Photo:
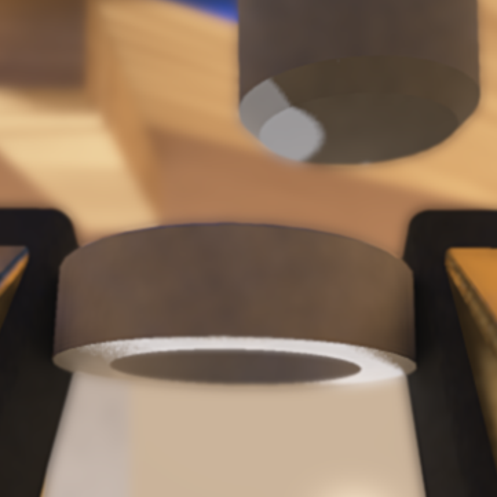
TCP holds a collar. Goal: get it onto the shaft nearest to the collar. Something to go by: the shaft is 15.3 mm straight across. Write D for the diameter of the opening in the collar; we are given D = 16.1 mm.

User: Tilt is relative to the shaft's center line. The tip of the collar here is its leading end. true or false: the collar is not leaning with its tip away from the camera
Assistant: false

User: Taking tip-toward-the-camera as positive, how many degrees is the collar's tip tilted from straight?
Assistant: -7.7 degrees

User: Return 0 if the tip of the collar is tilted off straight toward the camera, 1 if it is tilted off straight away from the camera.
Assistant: 1

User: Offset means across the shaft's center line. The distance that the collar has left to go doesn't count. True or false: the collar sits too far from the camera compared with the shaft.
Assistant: True

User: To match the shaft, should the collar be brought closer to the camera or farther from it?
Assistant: Closer

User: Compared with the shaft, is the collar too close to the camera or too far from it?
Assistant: Too far

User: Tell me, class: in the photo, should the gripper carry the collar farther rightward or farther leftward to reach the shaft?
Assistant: It should carry it farther rightward.

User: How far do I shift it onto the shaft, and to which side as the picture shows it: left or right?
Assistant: 7.9 mm to the right

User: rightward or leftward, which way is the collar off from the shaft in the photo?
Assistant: leftward
